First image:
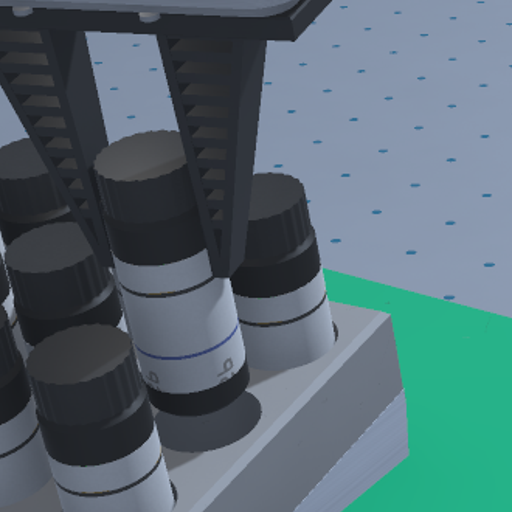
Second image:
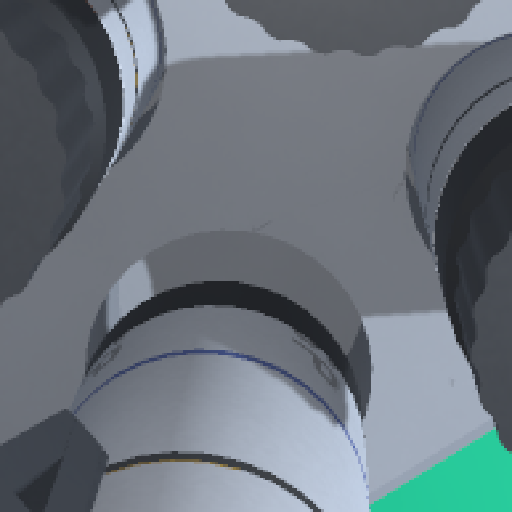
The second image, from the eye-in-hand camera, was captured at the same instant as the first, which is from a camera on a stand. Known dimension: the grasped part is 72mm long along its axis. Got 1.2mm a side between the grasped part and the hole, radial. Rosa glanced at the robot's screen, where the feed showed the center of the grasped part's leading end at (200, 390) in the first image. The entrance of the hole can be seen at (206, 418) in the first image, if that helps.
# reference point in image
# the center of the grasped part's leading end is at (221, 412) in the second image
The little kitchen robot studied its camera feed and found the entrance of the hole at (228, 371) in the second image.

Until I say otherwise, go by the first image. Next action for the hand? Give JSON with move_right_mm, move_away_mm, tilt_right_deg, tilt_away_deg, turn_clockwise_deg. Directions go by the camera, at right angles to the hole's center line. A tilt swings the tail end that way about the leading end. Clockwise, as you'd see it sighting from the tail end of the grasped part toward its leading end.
{"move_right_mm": 0.0, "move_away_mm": 0.2, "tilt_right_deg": 0, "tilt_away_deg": 0, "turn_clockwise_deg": 0}
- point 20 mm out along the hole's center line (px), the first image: (192, 357)
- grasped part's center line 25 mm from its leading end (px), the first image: (181, 312)
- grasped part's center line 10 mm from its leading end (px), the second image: (213, 459)
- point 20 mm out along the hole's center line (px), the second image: (213, 459)
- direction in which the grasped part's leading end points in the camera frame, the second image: [0.02, -0.05, 1.00]
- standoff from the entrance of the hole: 9.4 mm
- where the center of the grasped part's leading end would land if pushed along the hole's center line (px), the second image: (227, 374)
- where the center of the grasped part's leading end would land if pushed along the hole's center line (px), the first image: (206, 419)
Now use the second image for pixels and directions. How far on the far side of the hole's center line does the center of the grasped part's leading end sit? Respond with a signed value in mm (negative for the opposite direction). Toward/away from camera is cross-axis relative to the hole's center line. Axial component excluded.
0.2
